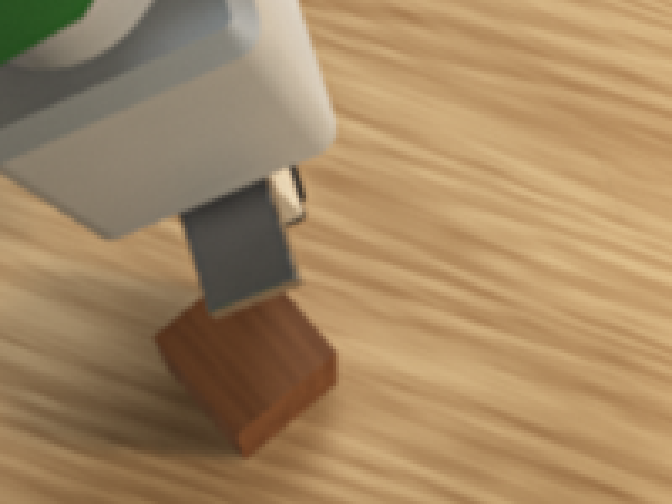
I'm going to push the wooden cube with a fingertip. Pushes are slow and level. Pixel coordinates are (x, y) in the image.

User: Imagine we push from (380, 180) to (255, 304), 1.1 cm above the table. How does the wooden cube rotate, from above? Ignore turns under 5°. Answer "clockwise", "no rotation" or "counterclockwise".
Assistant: counterclockwise
